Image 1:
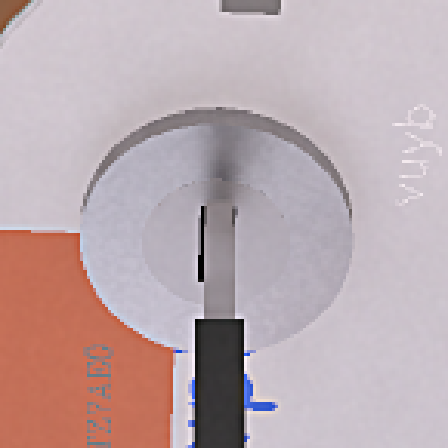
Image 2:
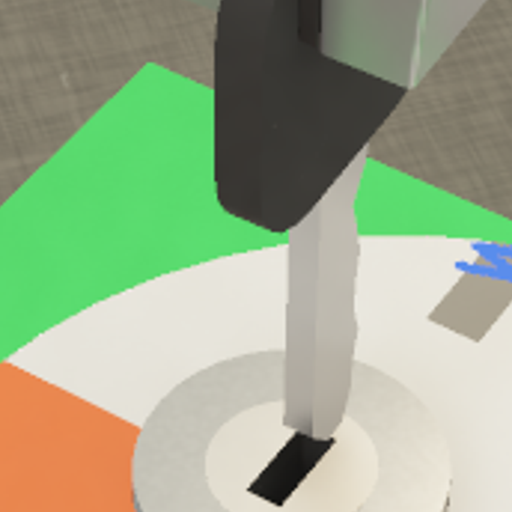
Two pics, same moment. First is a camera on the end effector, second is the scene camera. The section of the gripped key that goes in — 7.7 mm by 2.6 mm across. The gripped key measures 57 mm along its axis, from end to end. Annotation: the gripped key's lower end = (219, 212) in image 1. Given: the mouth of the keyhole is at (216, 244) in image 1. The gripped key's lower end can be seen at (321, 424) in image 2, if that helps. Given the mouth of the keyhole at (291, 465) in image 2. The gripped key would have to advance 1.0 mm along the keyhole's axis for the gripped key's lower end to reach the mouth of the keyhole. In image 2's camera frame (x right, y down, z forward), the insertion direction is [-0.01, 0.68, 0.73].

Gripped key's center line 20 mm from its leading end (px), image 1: (219, 343)
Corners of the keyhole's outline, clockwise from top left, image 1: (200, 204), (236, 206), (232, 282), (197, 281)
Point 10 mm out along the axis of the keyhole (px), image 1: (214, 306)
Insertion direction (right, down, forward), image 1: [0.02, -0.66, 0.75]
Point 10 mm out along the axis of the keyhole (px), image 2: (293, 379)
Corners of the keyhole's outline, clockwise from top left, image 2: (302, 423), (337, 440), (280, 508), (245, 490)
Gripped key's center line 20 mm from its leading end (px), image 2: (328, 248)
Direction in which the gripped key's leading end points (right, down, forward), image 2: [-0.02, 0.67, 0.74]
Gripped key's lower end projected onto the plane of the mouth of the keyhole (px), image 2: (320, 433)
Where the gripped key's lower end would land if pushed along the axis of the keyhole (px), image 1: (219, 206)

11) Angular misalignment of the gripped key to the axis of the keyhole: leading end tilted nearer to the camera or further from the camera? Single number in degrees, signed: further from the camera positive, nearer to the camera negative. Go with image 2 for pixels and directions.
1

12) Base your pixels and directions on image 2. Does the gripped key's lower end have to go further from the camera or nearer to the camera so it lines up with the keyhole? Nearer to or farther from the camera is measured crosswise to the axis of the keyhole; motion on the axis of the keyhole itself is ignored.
Nearer

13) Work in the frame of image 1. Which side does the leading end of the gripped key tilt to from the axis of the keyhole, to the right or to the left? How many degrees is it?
1° left
